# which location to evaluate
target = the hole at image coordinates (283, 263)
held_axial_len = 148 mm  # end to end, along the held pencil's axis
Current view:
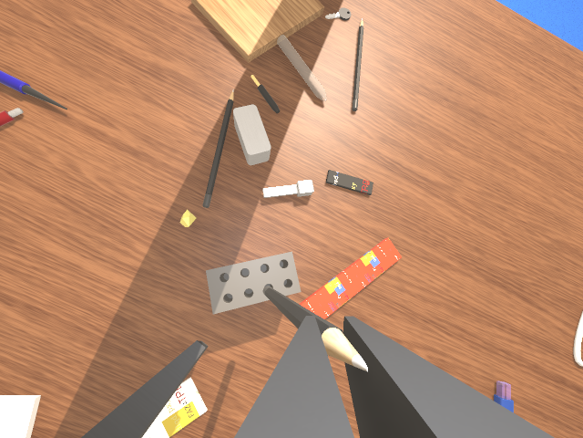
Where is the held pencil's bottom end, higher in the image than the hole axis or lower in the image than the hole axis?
Lower
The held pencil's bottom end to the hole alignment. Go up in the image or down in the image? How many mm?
Up, 20.1 mm
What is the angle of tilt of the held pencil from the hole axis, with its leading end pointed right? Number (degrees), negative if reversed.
-3
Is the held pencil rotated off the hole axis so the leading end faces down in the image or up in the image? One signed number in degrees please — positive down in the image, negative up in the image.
0
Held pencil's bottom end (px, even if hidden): (267, 290)
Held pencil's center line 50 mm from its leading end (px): (277, 298)
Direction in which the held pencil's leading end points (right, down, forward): [-0.21, 0.19, 0.96]
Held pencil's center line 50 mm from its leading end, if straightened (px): (273, 299)
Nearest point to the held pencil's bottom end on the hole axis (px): (289, 263)
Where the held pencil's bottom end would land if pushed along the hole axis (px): (265, 287)
